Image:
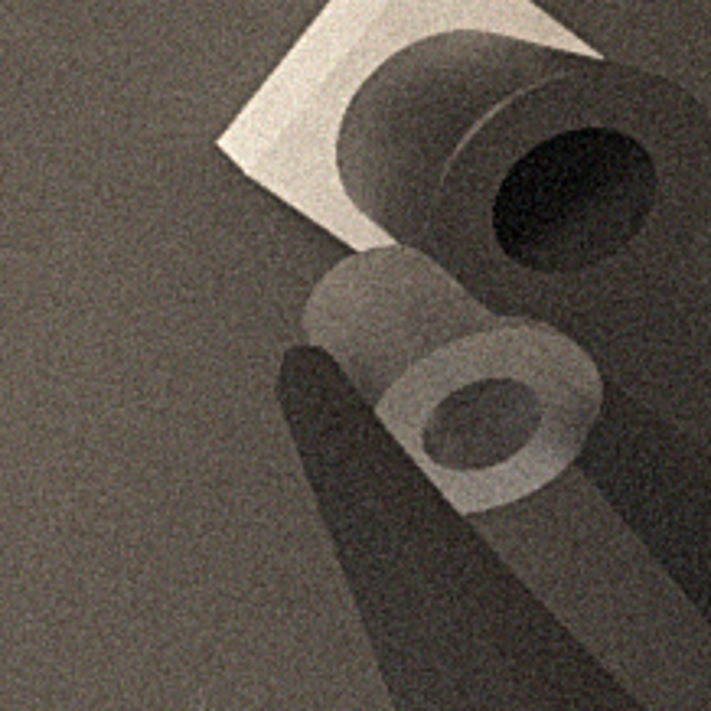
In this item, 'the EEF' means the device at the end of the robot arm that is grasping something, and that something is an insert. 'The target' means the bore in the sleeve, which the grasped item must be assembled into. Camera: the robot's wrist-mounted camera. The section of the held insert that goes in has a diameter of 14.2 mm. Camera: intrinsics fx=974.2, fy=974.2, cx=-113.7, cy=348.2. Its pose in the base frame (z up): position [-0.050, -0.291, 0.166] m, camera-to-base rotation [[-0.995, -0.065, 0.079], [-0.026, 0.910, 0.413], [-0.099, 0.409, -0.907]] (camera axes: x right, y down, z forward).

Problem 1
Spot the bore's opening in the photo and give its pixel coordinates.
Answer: (573, 202)
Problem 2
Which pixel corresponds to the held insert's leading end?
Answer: (374, 307)
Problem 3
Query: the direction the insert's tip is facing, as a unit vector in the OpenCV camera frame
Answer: [0.01, -0.50, 0.86]
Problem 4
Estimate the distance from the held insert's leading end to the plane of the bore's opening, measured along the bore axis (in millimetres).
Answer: 12 mm
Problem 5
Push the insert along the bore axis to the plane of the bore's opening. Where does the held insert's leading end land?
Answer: (336, 267)
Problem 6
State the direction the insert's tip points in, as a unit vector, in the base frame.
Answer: [0.09, -0.10, -0.99]
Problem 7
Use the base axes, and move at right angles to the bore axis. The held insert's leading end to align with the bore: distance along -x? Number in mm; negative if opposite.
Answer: 23
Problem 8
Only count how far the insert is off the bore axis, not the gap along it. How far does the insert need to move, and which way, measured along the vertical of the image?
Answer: 8 mm toward the top
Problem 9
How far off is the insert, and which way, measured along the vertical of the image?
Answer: 8 mm toward the bottom
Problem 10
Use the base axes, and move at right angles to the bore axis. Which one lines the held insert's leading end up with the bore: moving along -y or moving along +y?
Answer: -y
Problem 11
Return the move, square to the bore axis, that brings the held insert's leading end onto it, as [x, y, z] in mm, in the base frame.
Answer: [-23.3, -9.1, 0.0]
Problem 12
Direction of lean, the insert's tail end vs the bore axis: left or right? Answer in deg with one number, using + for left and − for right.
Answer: -5
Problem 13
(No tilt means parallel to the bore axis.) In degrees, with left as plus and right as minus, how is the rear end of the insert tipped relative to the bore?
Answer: -5°
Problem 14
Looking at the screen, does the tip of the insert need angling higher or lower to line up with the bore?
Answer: Lower
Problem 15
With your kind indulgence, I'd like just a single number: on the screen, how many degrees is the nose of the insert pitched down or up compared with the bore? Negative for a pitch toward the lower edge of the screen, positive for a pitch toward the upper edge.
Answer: +6°
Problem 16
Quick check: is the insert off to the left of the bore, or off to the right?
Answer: It's off to the left.
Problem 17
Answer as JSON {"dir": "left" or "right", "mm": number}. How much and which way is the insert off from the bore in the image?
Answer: {"dir": "left", "mm": 24}
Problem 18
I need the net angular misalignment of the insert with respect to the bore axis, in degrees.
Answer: 8°
